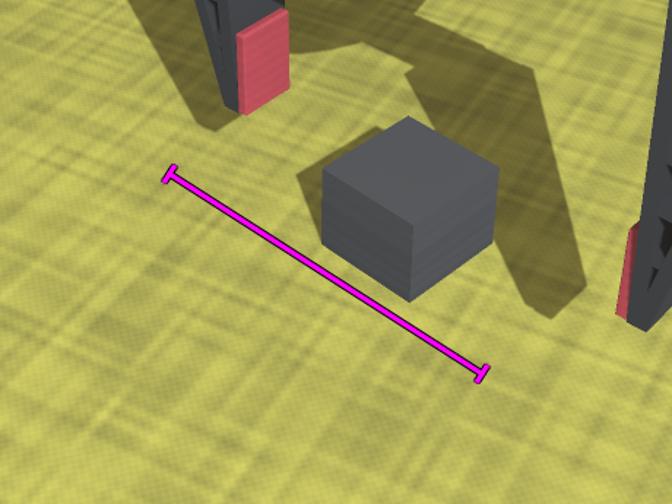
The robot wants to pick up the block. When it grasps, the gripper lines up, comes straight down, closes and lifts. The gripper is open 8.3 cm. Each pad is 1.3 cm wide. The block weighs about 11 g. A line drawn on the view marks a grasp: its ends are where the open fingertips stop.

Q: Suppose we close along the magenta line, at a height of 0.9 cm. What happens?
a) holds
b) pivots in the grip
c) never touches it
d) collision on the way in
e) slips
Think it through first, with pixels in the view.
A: Open fingertips: (169, 173) and (482, 373)
Way in: clear.
Between the pads: nothing. They close 0.6 cm to the side of it.
Answer: c
